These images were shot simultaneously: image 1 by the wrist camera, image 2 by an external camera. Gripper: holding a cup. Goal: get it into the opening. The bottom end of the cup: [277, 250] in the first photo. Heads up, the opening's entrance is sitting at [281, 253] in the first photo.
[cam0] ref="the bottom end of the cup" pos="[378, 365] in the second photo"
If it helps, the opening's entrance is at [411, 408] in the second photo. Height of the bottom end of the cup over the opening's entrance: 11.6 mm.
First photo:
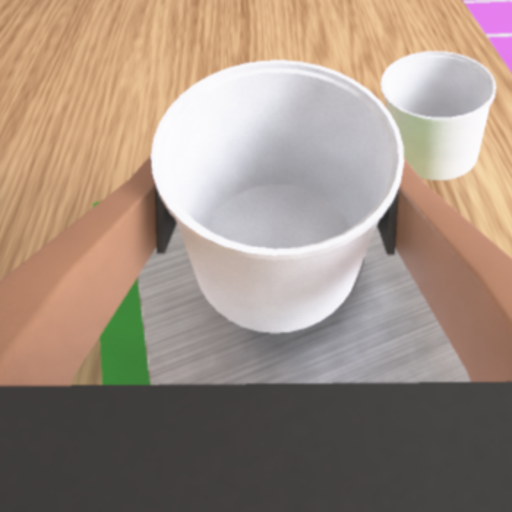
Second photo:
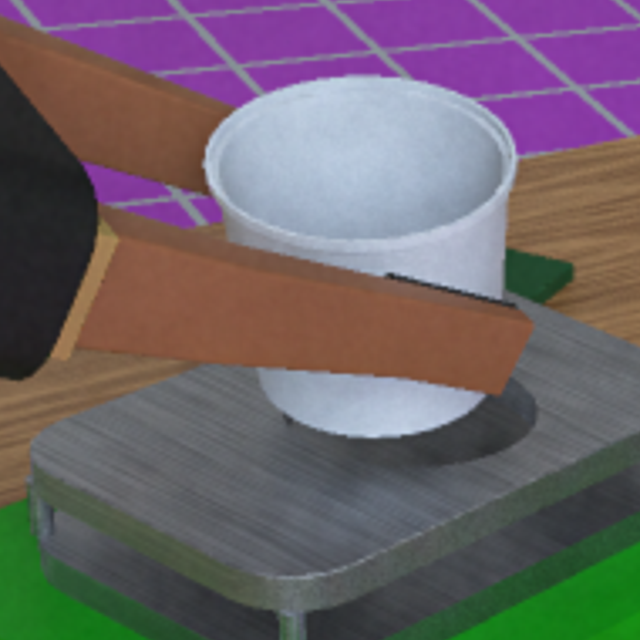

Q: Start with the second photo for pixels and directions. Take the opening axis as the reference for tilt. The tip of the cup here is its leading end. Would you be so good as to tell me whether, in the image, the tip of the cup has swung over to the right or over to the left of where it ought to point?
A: It has swung 2.5° over to the right.

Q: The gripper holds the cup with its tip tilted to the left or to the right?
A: The tip is tilted to the right.

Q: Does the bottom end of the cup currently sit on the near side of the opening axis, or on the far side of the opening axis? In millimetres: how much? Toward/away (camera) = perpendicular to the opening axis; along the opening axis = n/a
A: 3 mm to the near side

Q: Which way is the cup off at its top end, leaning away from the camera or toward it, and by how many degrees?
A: Toward the camera, 10.1°

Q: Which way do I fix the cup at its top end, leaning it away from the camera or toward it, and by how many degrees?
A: Away from the camera, 10.1°

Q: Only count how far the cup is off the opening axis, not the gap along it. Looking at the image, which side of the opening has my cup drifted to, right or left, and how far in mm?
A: Left, 6 mm

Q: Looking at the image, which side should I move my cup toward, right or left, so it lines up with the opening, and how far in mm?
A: Right, 6 mm

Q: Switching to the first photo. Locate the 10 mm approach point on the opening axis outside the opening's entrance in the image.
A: [277, 234]

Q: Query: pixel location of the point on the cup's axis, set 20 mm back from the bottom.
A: [278, 212]

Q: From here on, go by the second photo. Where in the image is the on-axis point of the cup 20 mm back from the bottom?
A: [372, 283]

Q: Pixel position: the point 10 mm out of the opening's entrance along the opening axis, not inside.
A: [410, 365]

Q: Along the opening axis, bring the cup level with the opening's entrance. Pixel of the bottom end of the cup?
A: [380, 415]

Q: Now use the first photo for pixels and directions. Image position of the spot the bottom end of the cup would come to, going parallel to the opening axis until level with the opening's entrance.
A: [282, 273]
